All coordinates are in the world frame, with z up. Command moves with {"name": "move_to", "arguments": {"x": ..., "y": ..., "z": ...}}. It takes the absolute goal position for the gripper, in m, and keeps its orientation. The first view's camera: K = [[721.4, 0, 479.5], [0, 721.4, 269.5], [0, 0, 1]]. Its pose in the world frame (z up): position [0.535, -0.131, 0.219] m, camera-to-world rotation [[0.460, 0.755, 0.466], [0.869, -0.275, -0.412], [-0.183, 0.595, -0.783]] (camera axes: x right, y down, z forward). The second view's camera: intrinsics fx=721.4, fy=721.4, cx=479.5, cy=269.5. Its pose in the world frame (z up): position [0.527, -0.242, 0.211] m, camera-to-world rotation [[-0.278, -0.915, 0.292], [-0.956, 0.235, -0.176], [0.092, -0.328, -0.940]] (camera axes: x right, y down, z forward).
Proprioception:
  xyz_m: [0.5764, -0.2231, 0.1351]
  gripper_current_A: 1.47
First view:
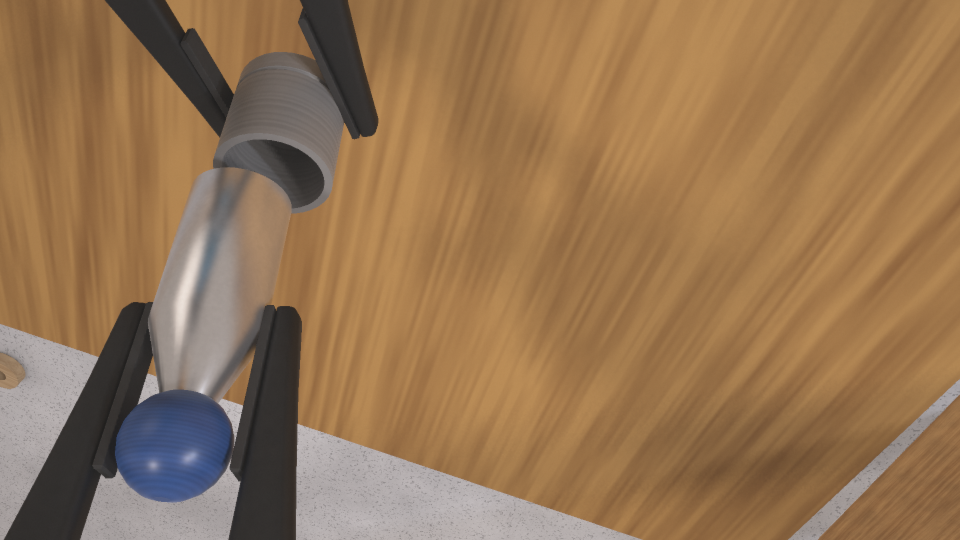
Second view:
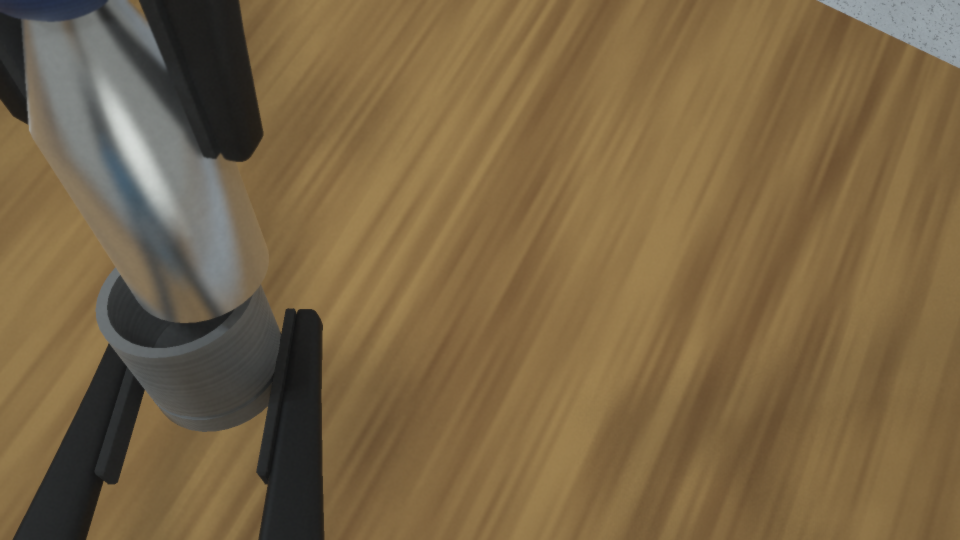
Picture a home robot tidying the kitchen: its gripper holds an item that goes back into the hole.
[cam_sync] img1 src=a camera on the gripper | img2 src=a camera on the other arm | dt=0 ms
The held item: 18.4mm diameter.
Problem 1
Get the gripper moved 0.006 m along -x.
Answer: {"name": "move_to", "arguments": {"x": 0.5704, "y": -0.2231, "z": 0.1351}}

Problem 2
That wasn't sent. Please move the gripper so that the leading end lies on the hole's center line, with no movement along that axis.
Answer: {"name": "move_to", "arguments": {"x": 0.5779, "y": -0.2180, "z": 0.1346}}
